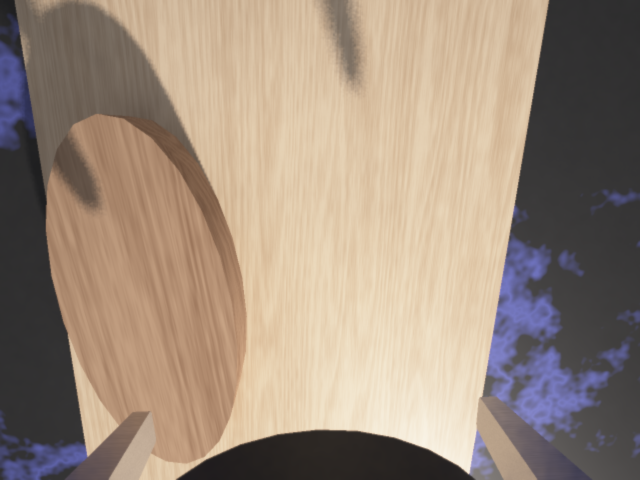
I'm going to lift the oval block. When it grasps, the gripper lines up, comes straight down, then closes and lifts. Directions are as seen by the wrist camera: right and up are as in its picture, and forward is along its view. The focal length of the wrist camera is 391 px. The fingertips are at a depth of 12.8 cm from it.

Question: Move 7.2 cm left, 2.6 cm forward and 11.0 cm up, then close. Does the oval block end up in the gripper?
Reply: No.

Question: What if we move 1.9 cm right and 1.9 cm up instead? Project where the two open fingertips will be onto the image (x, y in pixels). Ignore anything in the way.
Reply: (212, 366) and (534, 354)

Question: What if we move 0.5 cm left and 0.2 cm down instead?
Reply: (138, 432) and (462, 418)

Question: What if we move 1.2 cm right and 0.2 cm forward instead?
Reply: (191, 423) and (510, 409)

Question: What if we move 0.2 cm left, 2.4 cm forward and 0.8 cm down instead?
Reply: (174, 417) and (446, 405)

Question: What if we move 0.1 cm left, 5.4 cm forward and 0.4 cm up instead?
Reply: (200, 360) and (427, 351)

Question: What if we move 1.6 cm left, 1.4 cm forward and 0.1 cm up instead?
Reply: (126, 405) and (419, 392)

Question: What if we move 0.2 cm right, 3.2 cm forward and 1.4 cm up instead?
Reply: (191, 354) and (450, 344)
